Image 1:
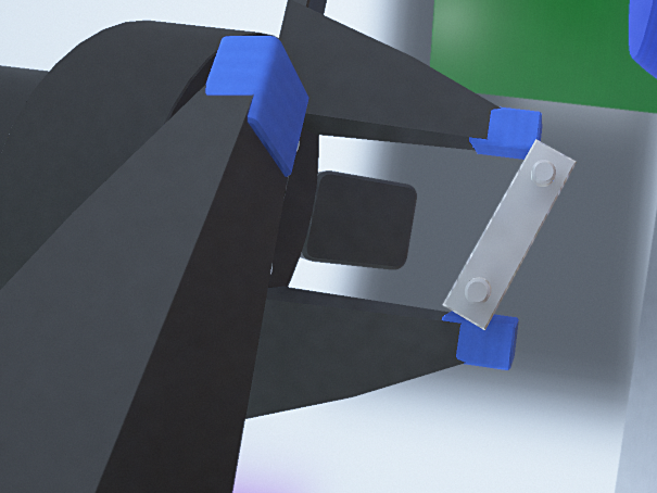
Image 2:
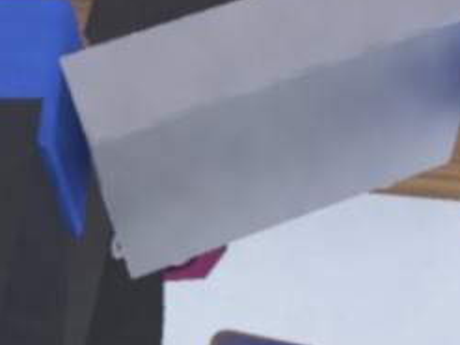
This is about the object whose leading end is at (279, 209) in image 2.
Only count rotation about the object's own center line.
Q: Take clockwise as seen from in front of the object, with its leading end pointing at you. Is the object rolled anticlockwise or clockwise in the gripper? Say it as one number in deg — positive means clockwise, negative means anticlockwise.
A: 22
